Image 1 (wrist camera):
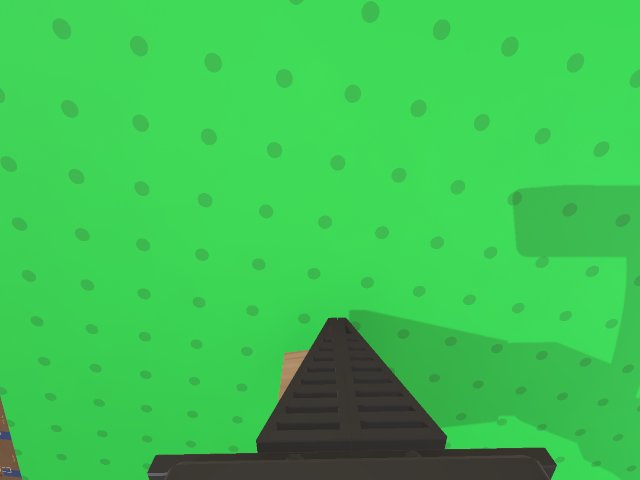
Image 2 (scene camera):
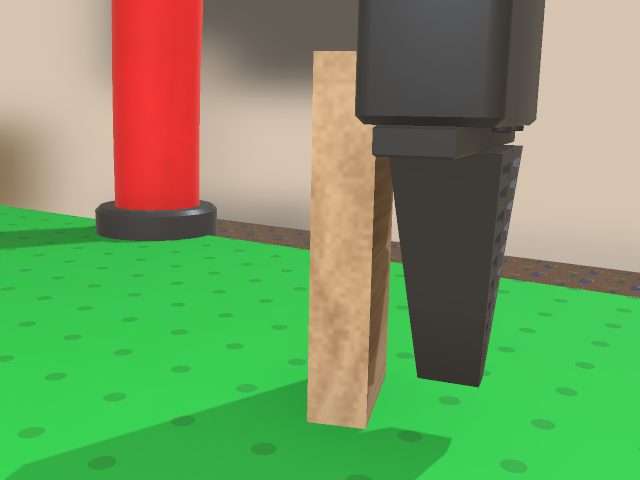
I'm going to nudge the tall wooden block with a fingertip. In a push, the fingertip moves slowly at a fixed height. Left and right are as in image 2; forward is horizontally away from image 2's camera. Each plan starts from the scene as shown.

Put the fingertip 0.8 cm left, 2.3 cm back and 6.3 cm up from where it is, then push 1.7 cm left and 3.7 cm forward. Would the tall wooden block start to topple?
Yes.

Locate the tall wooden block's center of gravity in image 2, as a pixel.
(354, 235)

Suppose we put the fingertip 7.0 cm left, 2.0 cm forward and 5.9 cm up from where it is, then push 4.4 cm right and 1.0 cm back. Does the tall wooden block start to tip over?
Yes.
